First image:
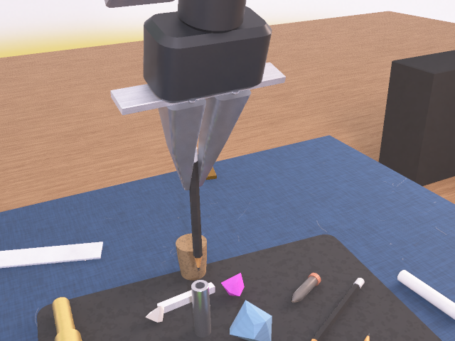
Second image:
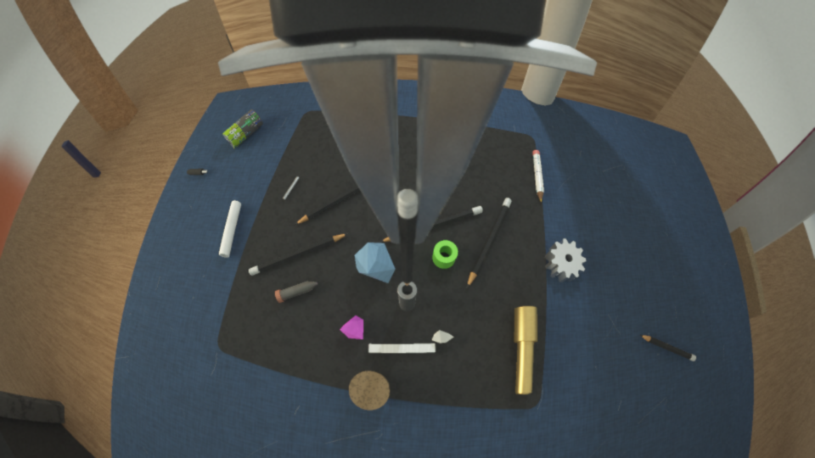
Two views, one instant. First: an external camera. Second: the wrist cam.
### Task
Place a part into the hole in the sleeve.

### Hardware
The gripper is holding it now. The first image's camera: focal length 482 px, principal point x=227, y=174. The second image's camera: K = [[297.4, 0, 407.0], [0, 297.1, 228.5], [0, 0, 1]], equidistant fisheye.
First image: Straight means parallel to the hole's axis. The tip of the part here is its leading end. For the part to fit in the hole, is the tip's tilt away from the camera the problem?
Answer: Yes
